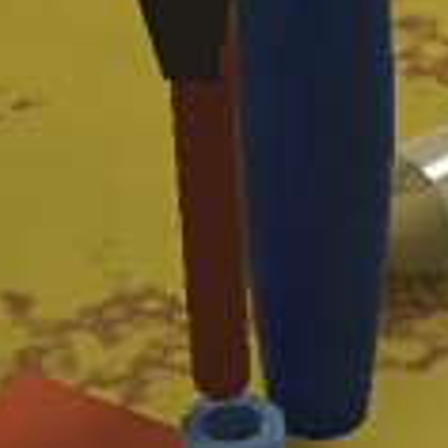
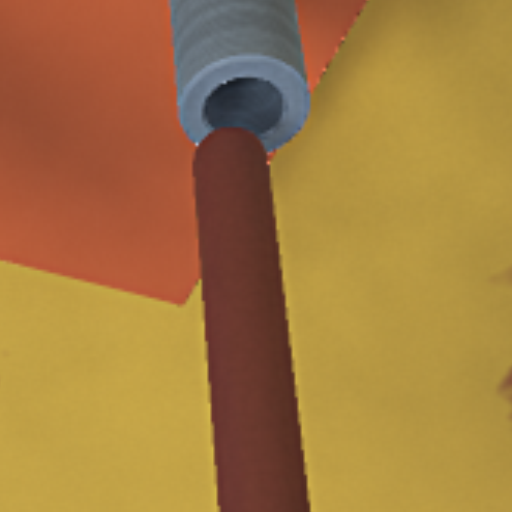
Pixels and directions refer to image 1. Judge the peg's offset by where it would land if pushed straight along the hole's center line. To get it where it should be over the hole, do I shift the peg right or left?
right
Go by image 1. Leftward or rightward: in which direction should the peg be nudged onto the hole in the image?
Rightward
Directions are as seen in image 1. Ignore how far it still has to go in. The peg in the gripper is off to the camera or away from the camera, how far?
Away from the camera, 2 mm.
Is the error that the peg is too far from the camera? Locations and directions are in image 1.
Yes
